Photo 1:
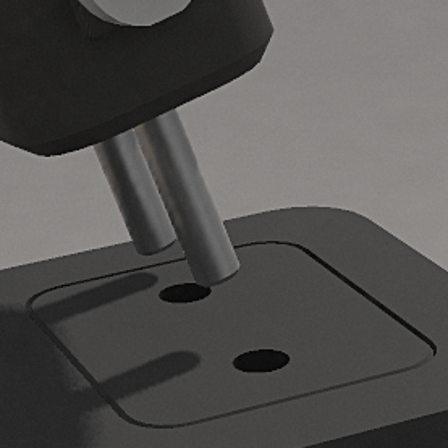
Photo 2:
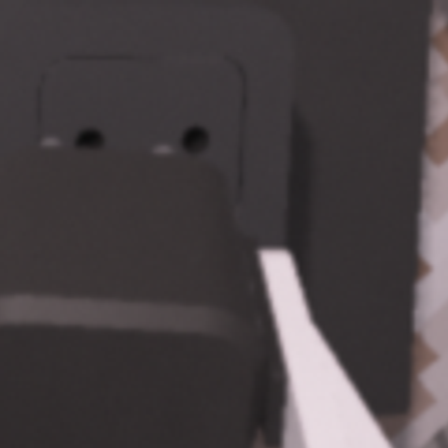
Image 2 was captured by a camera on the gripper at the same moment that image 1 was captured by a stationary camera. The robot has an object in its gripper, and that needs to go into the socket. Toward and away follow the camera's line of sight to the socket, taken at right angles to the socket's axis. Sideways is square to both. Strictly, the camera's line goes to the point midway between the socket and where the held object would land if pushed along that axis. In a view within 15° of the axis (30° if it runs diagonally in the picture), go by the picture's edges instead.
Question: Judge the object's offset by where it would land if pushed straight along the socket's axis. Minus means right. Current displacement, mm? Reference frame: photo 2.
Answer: 6.1 mm
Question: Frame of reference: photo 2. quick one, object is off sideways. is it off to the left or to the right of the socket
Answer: to the left
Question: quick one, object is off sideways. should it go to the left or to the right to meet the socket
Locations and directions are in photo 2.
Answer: to the right
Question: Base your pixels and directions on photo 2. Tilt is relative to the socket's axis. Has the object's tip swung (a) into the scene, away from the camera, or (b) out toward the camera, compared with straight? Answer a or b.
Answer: b
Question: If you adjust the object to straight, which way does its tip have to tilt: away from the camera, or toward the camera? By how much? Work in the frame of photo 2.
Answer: Away from the camera, 7 degrees
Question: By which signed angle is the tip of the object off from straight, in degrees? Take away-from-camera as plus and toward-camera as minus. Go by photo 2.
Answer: -7°
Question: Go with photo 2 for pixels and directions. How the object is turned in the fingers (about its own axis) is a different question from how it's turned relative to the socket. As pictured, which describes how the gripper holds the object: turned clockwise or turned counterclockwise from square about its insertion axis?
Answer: It's held turned clockwise from square.
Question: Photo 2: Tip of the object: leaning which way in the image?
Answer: Right
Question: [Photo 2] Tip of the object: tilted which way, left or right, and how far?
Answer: 16° to the right
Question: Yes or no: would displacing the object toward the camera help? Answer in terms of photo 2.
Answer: No
